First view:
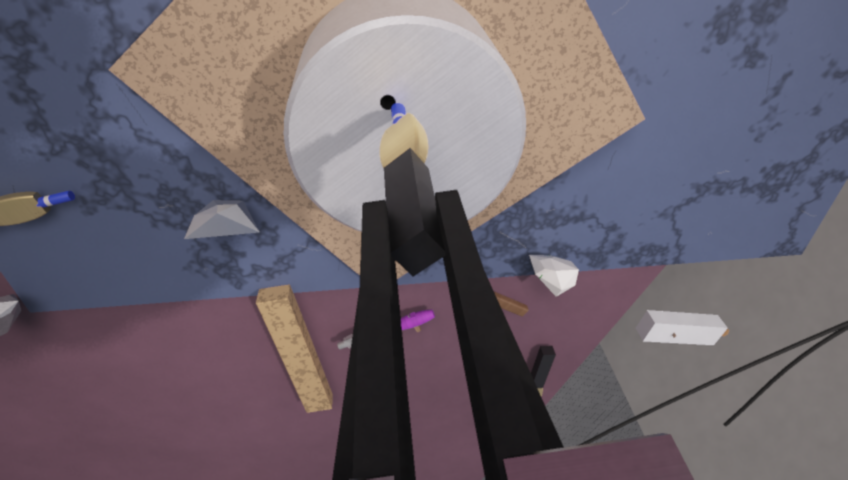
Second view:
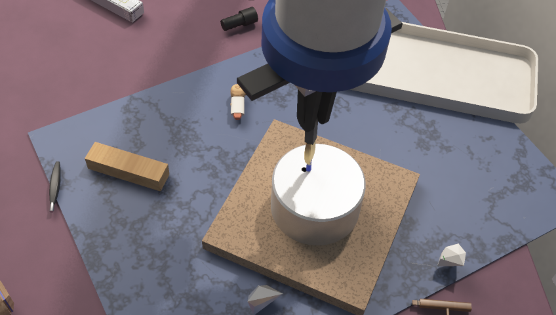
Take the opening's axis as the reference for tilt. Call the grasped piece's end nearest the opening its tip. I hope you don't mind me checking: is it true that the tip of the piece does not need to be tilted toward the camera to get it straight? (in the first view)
No
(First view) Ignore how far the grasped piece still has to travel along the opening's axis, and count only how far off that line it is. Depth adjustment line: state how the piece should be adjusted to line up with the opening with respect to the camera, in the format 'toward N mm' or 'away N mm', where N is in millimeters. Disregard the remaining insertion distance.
toward 2 mm
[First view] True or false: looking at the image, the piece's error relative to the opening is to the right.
True
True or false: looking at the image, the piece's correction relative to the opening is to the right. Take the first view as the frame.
False
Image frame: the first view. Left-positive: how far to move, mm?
3 mm
